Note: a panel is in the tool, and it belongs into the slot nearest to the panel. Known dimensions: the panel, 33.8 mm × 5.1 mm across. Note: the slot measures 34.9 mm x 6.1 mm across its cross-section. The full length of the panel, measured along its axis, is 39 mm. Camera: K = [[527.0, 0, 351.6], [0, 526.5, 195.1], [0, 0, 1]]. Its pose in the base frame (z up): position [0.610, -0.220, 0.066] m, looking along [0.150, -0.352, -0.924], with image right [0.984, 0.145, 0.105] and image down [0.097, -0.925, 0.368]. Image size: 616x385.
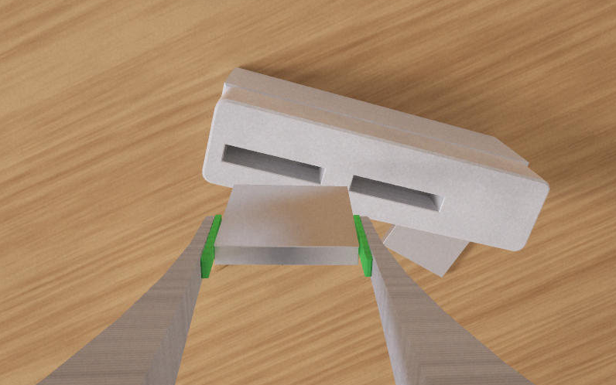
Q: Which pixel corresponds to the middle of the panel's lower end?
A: (291, 192)

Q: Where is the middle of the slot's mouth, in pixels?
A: (274, 164)

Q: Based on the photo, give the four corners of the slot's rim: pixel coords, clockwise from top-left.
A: (225, 144), (325, 168), (320, 184), (221, 161)

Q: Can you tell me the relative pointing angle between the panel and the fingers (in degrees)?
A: 2.6

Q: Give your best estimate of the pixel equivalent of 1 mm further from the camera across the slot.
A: 2.7

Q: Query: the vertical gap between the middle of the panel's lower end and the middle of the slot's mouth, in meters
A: 0.0253

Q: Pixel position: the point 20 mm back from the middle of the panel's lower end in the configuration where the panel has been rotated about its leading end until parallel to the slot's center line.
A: (290, 220)

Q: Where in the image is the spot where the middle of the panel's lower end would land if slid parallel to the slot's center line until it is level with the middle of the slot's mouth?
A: (291, 166)

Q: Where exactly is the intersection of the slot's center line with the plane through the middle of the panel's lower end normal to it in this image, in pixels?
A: (271, 191)

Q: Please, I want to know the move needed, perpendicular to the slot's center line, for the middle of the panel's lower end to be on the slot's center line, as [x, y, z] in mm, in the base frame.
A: [-5.9, -0.1, 0.0]

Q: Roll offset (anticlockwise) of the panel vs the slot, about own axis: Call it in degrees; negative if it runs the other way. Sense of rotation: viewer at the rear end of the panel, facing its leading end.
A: 13.3

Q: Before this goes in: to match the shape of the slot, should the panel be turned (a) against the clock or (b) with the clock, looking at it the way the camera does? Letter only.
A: b

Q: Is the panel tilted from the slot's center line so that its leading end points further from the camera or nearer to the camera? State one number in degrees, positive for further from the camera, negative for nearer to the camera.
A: -1.4

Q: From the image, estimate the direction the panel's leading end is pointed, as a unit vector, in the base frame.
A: [0.02, 0.02, -1.00]

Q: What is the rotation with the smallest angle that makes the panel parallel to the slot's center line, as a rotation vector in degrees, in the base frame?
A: [-1, 1, 0]
